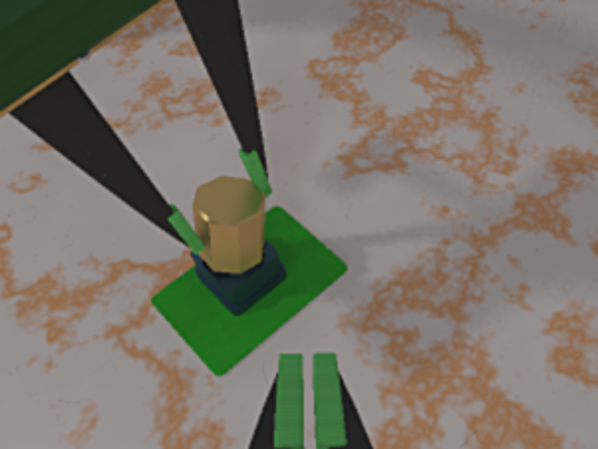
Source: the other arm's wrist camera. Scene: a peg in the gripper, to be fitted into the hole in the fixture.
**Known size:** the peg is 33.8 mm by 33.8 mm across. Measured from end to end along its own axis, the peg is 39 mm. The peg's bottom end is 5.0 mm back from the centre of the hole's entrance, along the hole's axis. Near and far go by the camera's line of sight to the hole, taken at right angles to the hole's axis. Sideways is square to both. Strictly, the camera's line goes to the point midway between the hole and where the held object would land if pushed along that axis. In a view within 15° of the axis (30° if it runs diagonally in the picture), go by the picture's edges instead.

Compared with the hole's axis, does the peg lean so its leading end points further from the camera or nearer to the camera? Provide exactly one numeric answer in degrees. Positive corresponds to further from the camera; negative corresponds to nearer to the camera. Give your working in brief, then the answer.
Leading end at (232, 249)
30 mm back along its center line: (229, 211)
If it were straight, that would be at (220, 217)
The difference has a component of 3.2 px further from the camera
At about 1.56 px/mm, that's 3.2 / 1.56 = 2.1 mm
Its upper end leans asin(2.1 / 30) = 4° that way, so its leading end points nearer to the camera
=> -4
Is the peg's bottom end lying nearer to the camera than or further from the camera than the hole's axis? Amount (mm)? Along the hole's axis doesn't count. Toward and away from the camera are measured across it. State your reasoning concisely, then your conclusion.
Leading end at (232, 249), hole at (233, 253)
Gap along the axis ≈ 5.0 mm
Pushed straight in, it lands at (234, 254)
Its miss has a component of 1.4 px nearer to the camera
Scale that way ≈ 1.47 px/mm
Offset = 1.4 / 1.47 = 1.0 mm
=> 1.0 mm nearer
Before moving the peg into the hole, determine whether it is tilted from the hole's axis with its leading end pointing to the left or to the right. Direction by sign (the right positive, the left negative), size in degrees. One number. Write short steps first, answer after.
Leading end at (232, 249)
30 mm back along its center line: (229, 211)
If it were straight, that would be at (220, 217)
The difference has a component of 11.2 px to the right
At about 2.0 px/mm, that's 11.2 / 2.0 = 5.6 mm
Its upper end leans asin(5.6 / 30) = 11° that way, so its leading end points to the left
=> -11
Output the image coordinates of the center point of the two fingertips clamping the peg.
(231, 219)
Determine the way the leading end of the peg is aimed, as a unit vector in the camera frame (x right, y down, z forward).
[-0.11, 0.60, 0.79]
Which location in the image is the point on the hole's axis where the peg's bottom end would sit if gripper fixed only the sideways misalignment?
(232, 248)
